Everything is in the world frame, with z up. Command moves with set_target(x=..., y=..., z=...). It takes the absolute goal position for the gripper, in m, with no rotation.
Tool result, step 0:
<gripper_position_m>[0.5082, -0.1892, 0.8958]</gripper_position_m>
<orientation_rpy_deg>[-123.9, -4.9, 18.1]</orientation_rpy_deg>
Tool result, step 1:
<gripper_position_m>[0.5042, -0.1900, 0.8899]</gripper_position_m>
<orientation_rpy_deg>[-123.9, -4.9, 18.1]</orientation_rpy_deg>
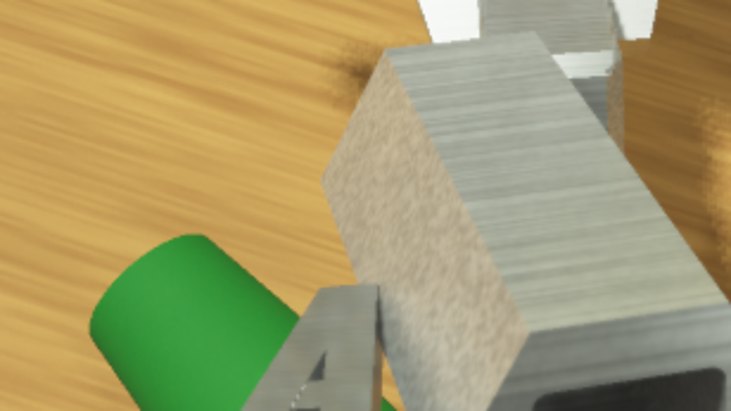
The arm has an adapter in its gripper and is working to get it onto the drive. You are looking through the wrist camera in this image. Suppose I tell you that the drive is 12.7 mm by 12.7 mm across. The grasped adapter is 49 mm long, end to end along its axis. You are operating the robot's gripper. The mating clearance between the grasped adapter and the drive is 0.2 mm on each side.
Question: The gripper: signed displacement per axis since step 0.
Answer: [-0.0040, -0.0008, -0.0059]
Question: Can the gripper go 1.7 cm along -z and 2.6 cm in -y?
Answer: set_target(x=0.5042, y=-0.2160, z=0.8729)
